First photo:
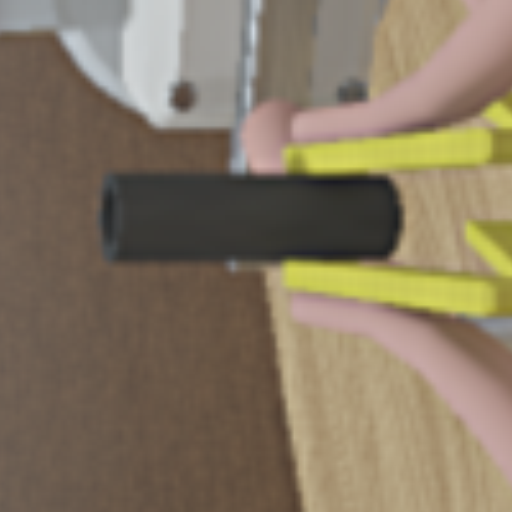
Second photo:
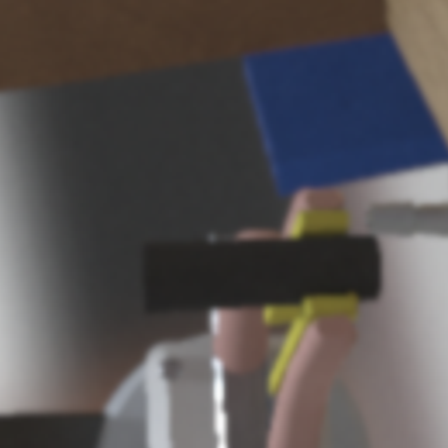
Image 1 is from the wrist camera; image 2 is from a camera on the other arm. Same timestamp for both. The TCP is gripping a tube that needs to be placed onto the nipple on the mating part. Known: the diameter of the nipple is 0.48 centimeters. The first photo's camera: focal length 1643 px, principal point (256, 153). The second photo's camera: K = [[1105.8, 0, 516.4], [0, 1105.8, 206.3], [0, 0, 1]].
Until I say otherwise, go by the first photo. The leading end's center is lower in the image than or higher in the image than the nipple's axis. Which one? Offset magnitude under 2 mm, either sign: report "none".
Higher
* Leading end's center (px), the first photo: (387, 217)
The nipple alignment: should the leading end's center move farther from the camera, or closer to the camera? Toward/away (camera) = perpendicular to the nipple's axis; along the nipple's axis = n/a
Closer
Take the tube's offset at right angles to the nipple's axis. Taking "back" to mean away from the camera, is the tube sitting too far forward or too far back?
too far back
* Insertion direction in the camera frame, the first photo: [0.95, -0.03, 0.32]
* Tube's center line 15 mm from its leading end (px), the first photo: (224, 217)
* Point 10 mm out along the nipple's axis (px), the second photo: (287, 218)
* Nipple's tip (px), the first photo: (456, 335)
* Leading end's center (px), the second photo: (376, 267)
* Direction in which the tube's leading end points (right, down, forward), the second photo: [0.95, -0.03, 0.33]
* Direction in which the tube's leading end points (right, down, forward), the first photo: [0.95, 0.01, 0.32]
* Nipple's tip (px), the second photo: (368, 218)
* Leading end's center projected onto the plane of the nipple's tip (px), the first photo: (401, 216)
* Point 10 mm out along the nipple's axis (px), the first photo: (343, 343)
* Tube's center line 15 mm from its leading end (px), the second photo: (240, 273)
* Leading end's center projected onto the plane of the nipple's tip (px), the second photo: (388, 267)
